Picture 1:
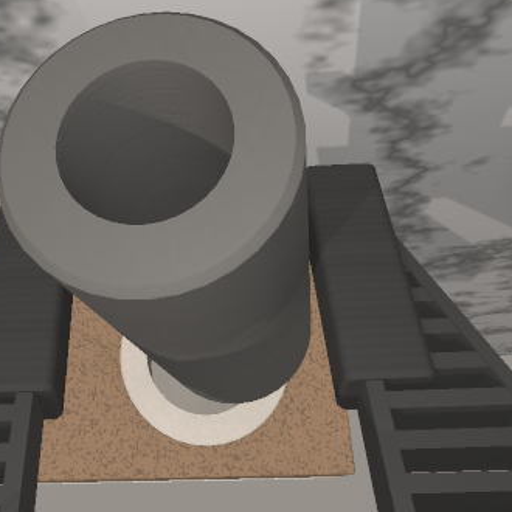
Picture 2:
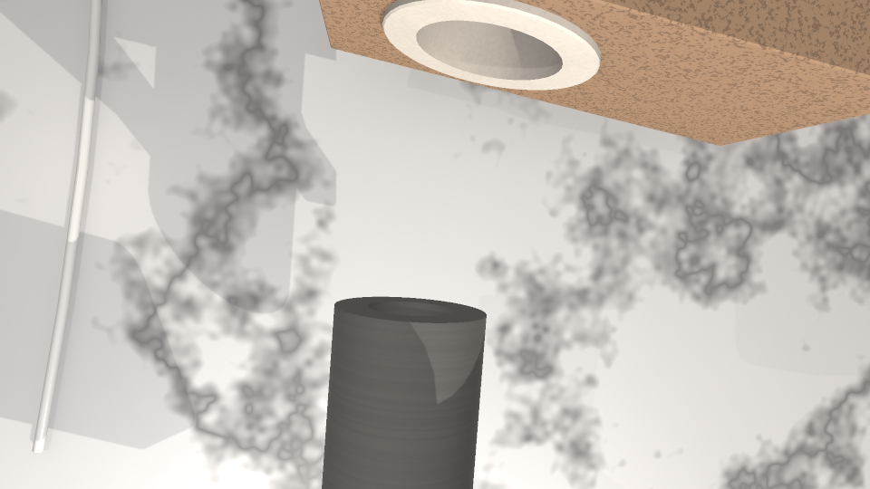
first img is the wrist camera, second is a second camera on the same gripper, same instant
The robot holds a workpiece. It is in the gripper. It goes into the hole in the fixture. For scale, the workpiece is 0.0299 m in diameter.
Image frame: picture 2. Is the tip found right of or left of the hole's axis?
left
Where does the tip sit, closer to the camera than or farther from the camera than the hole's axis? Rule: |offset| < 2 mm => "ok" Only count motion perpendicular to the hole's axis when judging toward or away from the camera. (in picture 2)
closer
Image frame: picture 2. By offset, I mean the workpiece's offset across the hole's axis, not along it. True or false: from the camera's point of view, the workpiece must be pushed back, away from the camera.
True
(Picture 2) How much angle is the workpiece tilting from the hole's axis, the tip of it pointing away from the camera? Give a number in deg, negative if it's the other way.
-1
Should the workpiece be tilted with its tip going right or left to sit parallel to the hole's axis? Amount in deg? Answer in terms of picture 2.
right, 8 deg
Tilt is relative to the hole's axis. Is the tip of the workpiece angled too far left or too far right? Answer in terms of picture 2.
Too far left
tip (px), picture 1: (231, 320)
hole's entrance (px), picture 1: (204, 352)
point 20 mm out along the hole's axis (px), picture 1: (204, 337)
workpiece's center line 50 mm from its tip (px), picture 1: (191, 237)
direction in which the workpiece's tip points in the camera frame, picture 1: [0.19, 0.45, 0.87]
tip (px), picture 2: (410, 308)
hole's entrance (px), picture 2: (488, 53)
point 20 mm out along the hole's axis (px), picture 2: (467, 150)
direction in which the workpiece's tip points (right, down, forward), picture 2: [0.08, -1.00, -0.04]
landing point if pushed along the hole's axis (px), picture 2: (468, 42)
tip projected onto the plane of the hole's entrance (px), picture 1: (224, 366)
